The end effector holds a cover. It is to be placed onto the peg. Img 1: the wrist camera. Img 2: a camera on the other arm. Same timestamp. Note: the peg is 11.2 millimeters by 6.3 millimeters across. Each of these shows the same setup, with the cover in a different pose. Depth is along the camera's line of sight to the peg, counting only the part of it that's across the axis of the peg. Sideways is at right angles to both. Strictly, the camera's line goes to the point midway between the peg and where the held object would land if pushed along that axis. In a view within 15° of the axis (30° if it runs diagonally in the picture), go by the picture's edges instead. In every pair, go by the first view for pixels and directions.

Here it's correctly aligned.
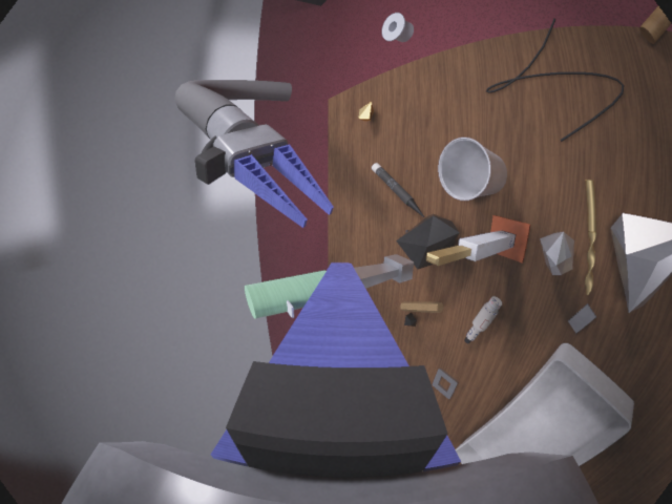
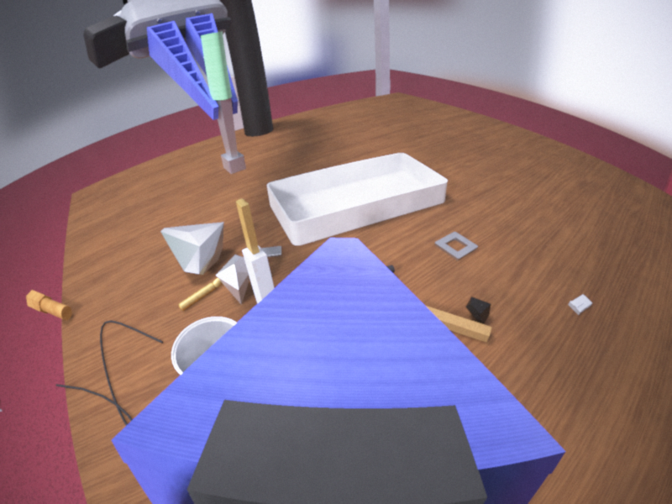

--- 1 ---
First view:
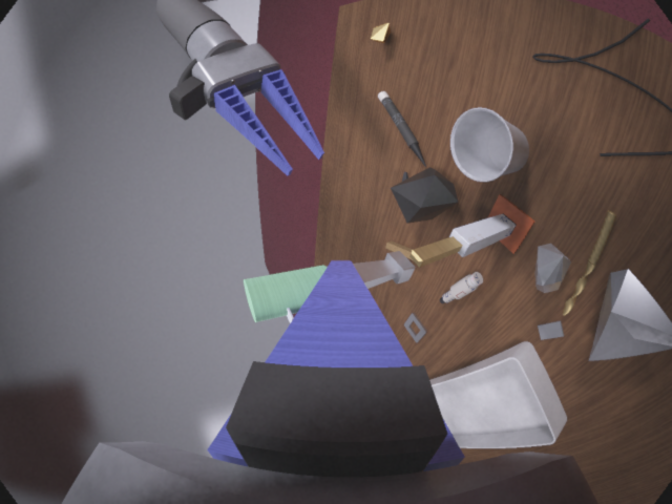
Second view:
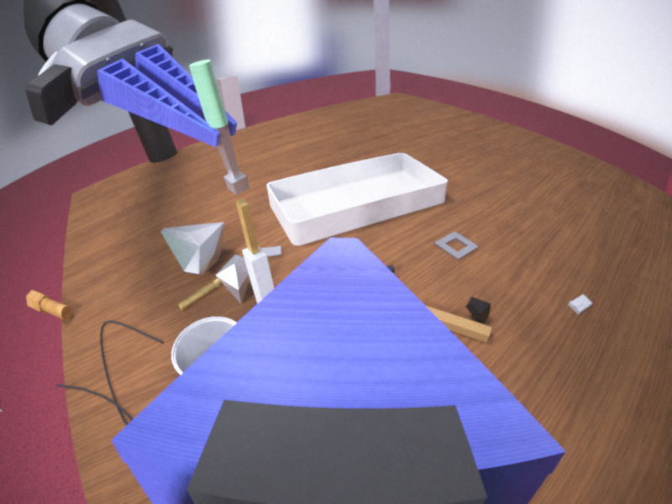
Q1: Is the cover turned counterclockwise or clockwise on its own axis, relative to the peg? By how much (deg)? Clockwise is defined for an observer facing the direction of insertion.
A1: Counterclockwise, 3°
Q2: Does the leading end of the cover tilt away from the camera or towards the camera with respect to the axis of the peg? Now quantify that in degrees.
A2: Away, 5°
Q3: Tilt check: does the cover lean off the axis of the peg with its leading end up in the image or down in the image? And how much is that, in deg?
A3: Down, 4°
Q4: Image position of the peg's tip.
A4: (414, 259)
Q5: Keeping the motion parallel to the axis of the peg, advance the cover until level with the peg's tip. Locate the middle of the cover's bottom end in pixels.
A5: (415, 261)

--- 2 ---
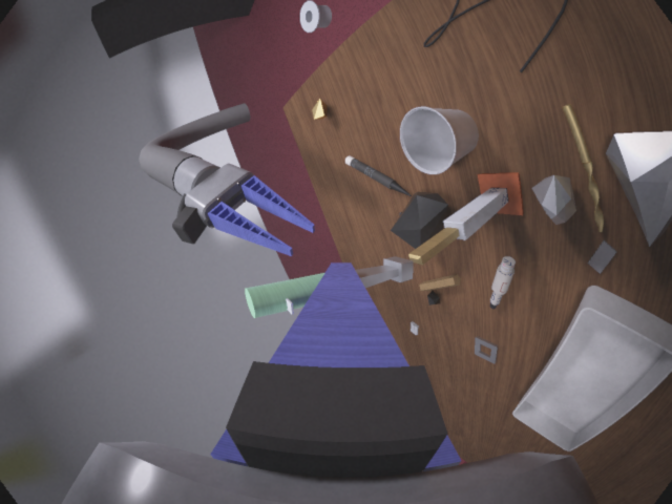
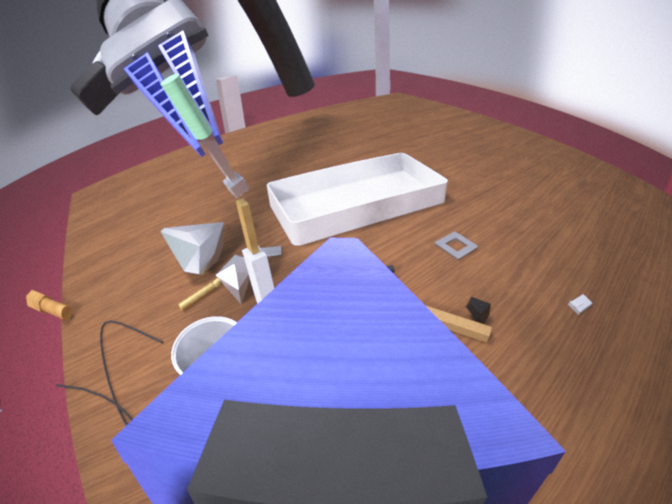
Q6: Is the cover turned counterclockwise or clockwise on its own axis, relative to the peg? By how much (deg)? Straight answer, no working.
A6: 0°
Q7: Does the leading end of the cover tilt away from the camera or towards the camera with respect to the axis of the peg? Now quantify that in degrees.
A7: Away, 11°
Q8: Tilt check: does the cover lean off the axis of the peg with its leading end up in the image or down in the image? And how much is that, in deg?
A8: Down, 15°
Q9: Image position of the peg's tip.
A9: (414, 260)
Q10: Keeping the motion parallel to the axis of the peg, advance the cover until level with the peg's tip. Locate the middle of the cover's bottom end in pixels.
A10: (413, 260)

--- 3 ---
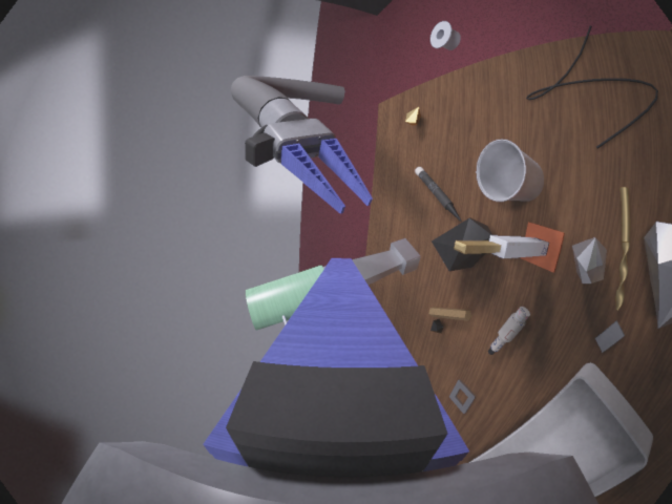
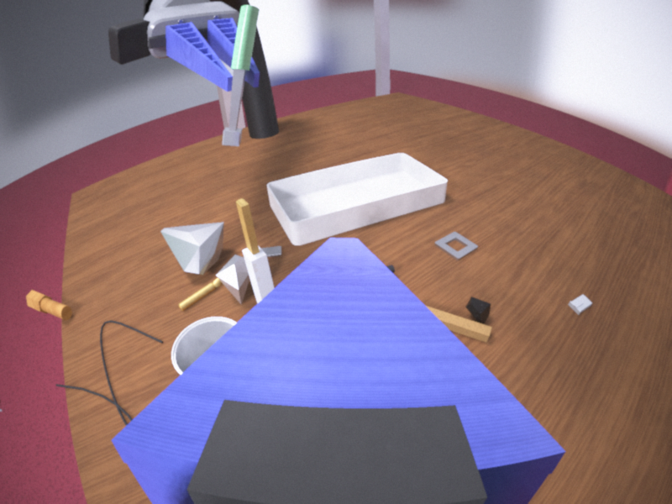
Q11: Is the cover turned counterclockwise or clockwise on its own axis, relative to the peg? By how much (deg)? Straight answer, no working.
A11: Clockwise, 26°
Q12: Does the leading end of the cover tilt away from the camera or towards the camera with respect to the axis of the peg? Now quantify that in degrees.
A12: Towards, 4°
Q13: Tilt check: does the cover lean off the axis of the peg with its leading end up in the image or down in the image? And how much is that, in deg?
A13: Up, 16°
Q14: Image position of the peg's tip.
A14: (458, 247)
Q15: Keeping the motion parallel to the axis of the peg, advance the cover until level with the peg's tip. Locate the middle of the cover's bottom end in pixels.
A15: (461, 252)
